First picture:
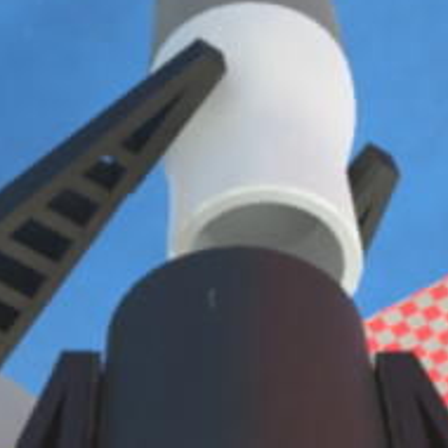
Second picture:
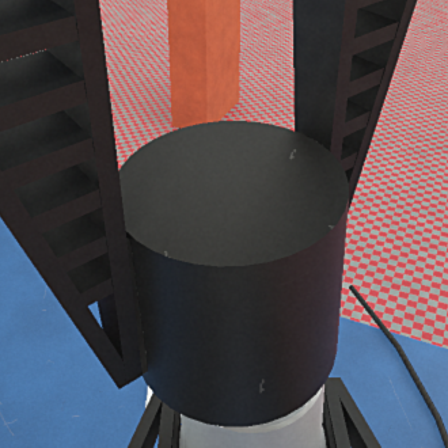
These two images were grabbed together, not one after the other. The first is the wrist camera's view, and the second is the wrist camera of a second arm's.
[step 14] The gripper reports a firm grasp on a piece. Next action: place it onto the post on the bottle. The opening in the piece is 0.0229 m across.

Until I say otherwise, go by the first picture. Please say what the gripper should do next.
Move the piece 4 mm right and 1 mm toward the camera. Then slide it straight on.
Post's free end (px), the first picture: x=265, y=267
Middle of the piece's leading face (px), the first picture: x=235, y=348
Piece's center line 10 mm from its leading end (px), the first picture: x=239, y=430
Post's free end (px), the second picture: x=250, y=359
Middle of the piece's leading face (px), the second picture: x=234, y=332
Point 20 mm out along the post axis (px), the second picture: x=248, y=259
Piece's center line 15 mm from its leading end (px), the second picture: x=231, y=249
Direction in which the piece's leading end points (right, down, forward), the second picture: [0.04, 0.88, 0.47]
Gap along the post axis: 10 mm
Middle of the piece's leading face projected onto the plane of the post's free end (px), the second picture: x=236, y=380
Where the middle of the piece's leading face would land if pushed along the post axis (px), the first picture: x=232, y=277
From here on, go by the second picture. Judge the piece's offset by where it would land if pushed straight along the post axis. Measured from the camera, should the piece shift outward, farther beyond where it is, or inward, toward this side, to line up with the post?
Outward
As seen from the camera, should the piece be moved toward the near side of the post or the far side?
far
